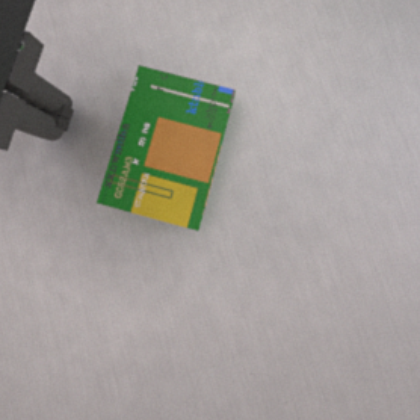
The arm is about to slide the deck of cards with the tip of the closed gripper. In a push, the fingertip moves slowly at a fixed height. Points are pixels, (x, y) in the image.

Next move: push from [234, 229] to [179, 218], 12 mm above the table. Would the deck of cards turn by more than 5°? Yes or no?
Yes

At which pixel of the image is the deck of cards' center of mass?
[169, 147]

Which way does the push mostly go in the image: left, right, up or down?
left
